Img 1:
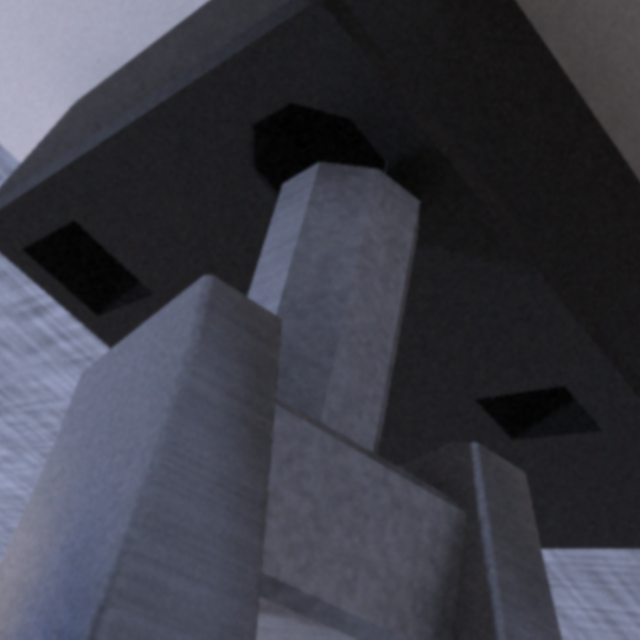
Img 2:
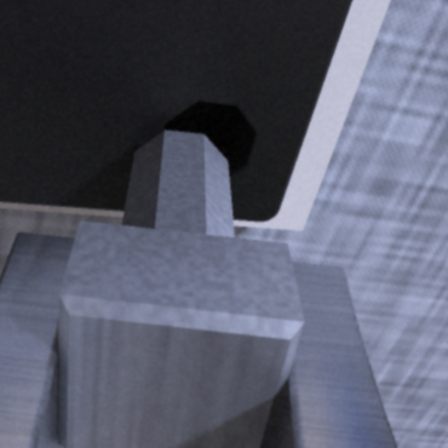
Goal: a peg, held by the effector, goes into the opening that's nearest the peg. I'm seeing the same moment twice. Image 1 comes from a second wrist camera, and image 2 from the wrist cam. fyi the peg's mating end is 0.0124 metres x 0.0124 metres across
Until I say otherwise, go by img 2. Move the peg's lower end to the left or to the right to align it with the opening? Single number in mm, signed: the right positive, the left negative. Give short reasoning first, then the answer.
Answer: Tip at [179, 172], opening at [207, 146]
Gap along the axis ≈ 3.4 mm
Pushed straight in, it lands at [175, 159]
Its miss has a component of 34.2 px to the left
Scale that way ≈ 7.16 px/mm
Offset = 34.2 / 7.16 = 4.8 mm
Final answer: 4.8
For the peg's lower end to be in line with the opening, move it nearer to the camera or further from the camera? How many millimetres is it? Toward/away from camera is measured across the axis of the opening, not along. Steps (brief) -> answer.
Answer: Img 2: tip at [179, 172], opening at [207, 146]
Img 1: tip at [350, 210], opening at [315, 165]
Let g be the gap along the axis, d the offset away from img 2's camera, and s the offset to the right in img 2
s ≈ -4.8 mm
In img 2 it looks 2.0 mm out along the axis: 0.54 g + 0.84 d + 0.05 s = 2.0
In img 1 it looks 2.1 mm out along the axis: 0.72 g - 0.7 d - 0.01 s = 2.1
Solving: g = 3.3 mm, d = 0.5 mm
Final answer: nearer, 0.5 mm
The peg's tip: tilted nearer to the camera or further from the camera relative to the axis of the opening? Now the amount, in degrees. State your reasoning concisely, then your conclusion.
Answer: Tip at [179, 172]
30 mm back along its center line: [171, 343]
If it were straight, that would be at [227, 348]
The difference has a component of 16.0 px nearer to the camera
At about 7.38 px/mm, that's 16.0 / 7.38 = 2.2 mm
Its tail end leans asin(2.2 / 30) = 4° that way, so its tip points further from the camera
Final answer: further, 4°
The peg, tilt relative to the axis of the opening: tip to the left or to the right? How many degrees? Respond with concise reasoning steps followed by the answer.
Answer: Tip at [179, 172]
30 mm back along its center line: [171, 343]
If it were straight, that would be at [227, 348]
The difference has a component of 51.4 px to the left
At about 10.83 px/mm, that's 51.4 / 10.83 = 4.7 mm
Its tail end leans asin(4.7 / 30) = 9° that way, so its tip points to the right
Final answer: right, 9°
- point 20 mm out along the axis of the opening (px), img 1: [231, 325]
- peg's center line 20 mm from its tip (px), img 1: [301, 408]
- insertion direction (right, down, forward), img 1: [0.37, -0.69, 0.62]
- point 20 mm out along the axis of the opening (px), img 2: [241, 237]
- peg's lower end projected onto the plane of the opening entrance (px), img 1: [361, 186]
